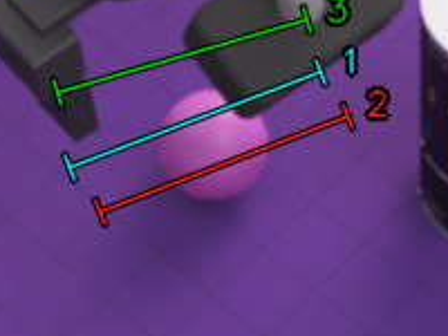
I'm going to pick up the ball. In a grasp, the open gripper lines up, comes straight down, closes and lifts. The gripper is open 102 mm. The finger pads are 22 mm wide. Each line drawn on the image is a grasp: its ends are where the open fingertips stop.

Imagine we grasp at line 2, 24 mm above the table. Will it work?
Yes
